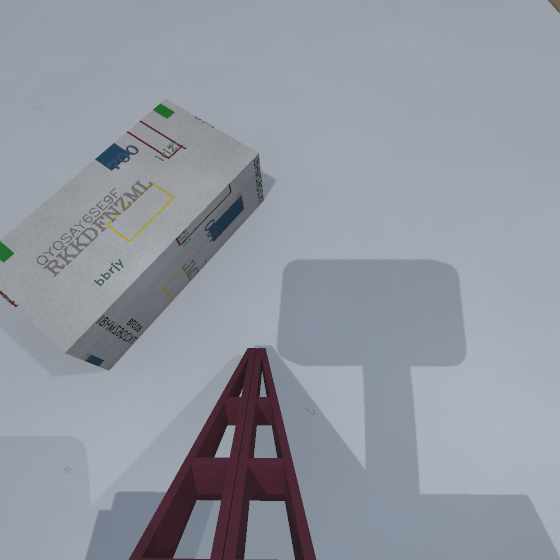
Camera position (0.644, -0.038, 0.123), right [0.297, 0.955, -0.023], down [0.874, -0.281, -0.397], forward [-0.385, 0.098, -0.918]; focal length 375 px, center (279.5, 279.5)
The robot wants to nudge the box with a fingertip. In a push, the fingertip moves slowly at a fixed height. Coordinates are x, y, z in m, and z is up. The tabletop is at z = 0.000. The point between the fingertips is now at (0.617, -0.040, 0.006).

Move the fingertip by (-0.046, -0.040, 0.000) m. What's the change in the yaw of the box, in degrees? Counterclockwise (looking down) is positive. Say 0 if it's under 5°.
-28

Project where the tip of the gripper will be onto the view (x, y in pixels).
(109, 264)

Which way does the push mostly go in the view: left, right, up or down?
left

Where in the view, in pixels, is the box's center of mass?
(138, 228)
